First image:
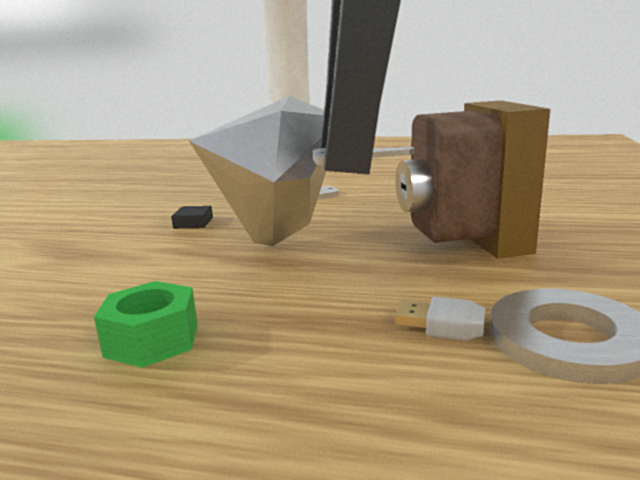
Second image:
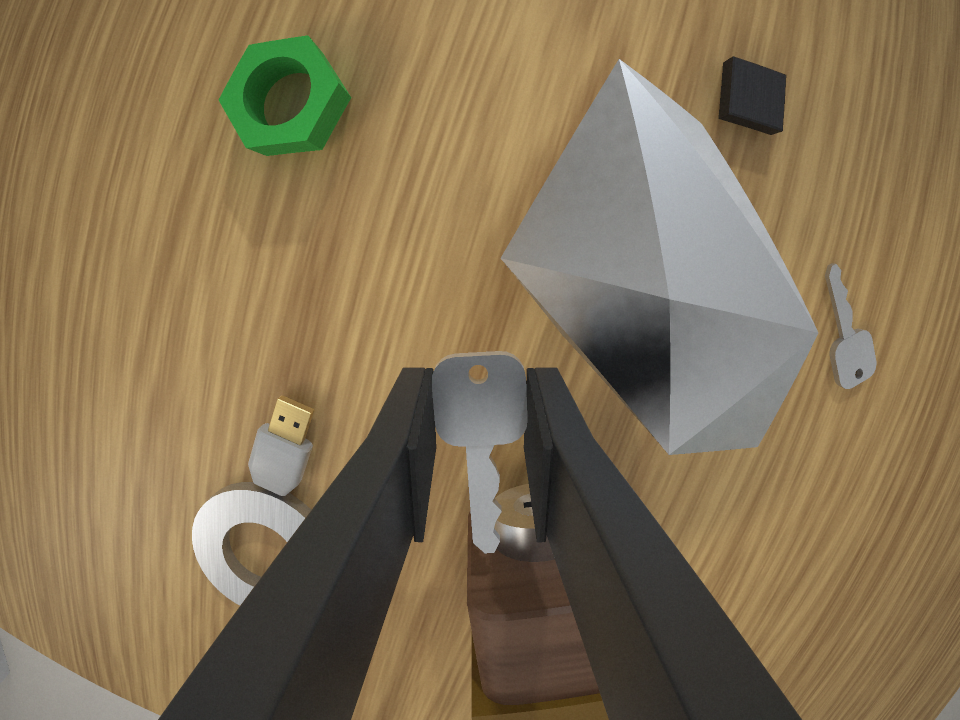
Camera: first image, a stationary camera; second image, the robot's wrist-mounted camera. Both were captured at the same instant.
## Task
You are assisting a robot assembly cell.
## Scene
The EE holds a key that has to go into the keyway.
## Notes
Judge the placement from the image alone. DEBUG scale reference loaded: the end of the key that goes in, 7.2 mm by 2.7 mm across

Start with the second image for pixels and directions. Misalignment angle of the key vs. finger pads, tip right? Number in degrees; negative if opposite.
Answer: 3.4
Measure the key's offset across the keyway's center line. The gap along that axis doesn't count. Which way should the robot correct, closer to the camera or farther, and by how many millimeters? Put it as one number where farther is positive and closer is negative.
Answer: +20.8 mm
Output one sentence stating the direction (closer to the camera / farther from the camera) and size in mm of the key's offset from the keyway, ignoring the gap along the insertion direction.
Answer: The key is 20.8 mm closer to the camera.
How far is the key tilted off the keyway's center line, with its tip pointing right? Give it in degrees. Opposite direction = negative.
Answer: -3.6
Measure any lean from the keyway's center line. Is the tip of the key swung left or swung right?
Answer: It's swung left.
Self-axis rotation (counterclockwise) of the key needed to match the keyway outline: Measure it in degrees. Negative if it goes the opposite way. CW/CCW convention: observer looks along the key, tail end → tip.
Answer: 1.2
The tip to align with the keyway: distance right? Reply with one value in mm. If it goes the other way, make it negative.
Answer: 13.2
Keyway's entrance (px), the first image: [403, 186]
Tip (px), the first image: [413, 150]
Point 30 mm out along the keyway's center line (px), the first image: [345, 192]
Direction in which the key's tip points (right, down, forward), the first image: [0.99, -0.09, 0.11]
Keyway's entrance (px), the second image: [537, 503]
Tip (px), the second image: [489, 550]
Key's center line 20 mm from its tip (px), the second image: [484, 472]
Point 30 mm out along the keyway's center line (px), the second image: [527, 396]
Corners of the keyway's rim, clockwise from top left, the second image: [523, 502], [551, 499], [552, 504], [524, 508]
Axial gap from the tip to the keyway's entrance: 0.2 mm
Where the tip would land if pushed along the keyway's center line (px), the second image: [489, 550]
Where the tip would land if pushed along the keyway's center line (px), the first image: [414, 150]
